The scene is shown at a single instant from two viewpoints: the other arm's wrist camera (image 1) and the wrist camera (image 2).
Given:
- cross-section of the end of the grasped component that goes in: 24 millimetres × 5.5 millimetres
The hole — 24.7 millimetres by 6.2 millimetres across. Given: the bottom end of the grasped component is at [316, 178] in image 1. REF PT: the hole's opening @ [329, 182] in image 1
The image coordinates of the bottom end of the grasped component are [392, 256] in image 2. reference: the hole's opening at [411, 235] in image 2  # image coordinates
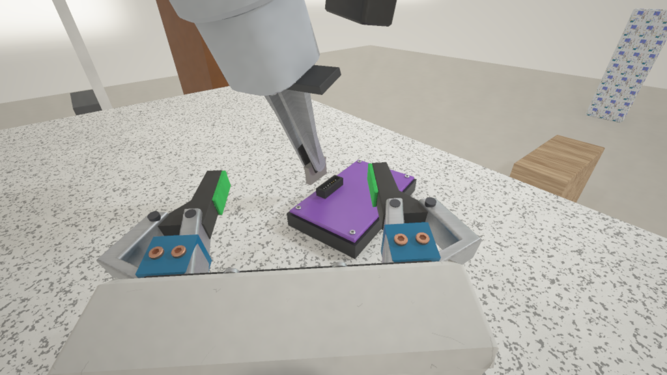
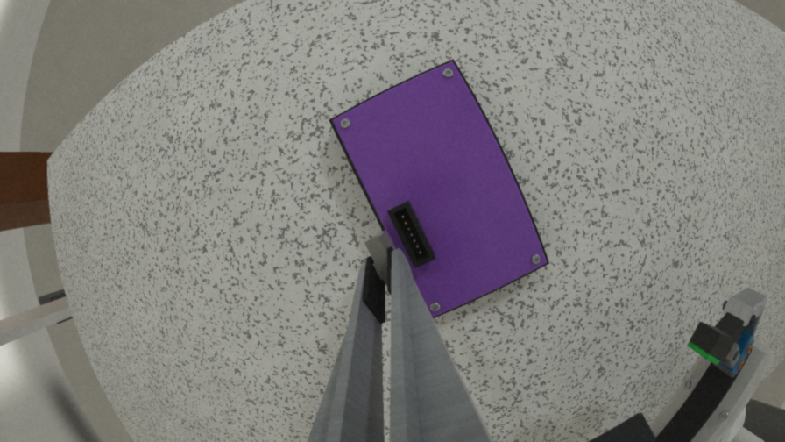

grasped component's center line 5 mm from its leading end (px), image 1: [316, 174]
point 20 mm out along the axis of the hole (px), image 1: [329, 163]
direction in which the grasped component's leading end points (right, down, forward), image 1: [0.06, 0.83, 0.55]
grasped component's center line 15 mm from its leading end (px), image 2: [387, 266]
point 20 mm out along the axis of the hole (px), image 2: [408, 243]
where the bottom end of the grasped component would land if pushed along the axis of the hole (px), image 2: [392, 255]
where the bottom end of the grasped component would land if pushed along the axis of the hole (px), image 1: [317, 181]

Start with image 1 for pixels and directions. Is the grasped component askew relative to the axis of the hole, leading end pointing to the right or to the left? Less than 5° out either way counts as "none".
none

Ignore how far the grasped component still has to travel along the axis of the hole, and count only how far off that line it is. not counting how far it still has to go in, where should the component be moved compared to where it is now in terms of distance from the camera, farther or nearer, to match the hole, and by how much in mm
nearer, 3.7 mm

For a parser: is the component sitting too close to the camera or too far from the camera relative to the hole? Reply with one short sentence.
It is too far from the camera.
